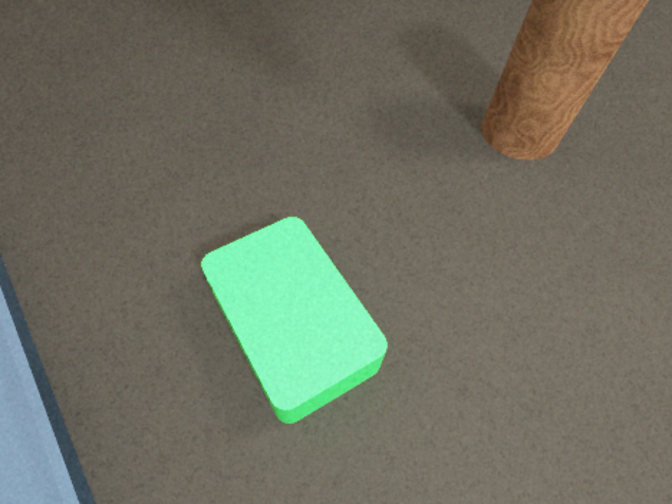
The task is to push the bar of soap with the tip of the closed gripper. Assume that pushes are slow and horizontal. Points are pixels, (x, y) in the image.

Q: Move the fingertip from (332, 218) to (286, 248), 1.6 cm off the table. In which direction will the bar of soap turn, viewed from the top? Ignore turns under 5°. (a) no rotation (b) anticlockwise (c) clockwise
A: b
